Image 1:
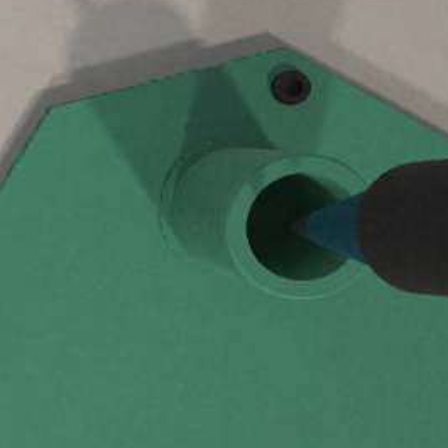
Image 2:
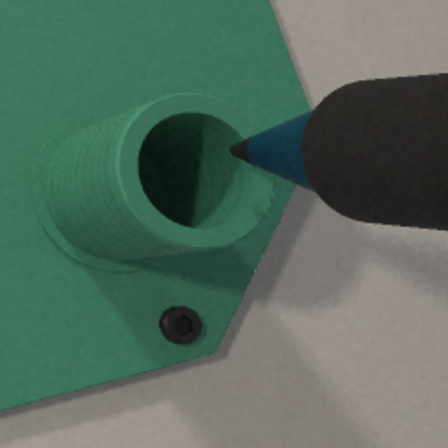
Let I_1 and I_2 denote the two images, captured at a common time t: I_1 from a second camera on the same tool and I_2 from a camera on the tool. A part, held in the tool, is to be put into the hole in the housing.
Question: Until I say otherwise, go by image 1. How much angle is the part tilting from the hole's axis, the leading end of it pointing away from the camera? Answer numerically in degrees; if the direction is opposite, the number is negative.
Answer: -5
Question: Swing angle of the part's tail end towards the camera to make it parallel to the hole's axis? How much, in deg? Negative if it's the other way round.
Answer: 5
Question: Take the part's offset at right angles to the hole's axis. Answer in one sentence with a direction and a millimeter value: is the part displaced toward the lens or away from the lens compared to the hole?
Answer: It is displaced 3.8 mm toward the lens.
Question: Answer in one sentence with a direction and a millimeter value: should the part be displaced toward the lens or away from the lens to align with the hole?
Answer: It should be displaced 3.8 mm away from the lens.
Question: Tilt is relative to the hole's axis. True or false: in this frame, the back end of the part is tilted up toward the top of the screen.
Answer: True
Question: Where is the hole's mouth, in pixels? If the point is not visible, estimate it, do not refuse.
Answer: x=303, y=226
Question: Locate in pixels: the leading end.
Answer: x=295, y=227
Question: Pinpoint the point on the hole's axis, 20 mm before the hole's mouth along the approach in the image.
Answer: x=360, y=240
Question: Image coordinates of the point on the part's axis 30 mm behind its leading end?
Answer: x=413, y=227
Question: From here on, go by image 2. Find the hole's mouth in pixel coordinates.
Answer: x=196, y=170
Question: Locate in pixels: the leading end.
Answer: x=235, y=150
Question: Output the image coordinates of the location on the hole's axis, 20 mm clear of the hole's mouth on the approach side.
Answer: x=268, y=151
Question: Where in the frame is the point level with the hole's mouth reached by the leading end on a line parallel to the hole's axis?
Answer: x=214, y=156
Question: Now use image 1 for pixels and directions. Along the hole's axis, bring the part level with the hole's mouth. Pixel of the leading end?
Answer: x=280, y=223
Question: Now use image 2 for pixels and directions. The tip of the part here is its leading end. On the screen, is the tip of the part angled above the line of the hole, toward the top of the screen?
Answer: Yes
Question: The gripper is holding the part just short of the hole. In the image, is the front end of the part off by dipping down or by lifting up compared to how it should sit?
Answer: up
